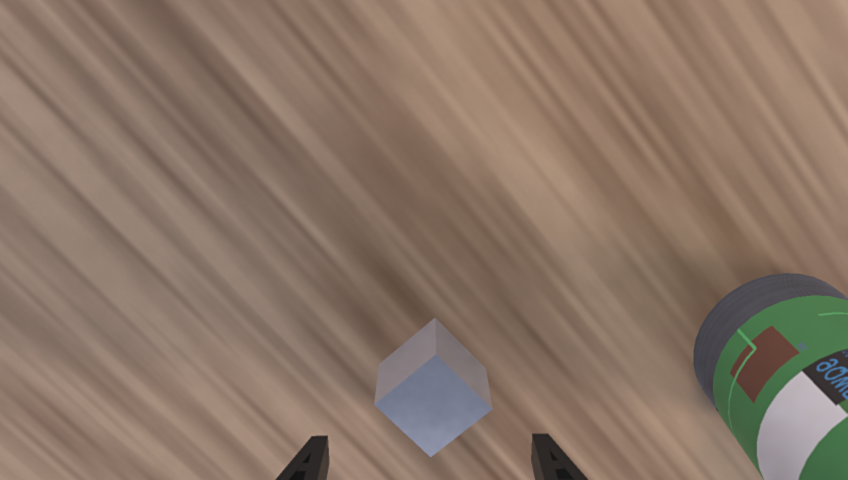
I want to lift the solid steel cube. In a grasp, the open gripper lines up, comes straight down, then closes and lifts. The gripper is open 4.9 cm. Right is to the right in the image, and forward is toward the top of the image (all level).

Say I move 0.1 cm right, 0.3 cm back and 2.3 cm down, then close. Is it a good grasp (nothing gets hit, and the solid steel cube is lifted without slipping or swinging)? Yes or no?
No

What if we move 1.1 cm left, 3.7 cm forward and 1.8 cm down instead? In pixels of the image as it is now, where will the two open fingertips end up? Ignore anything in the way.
(288, 279) and (484, 277)
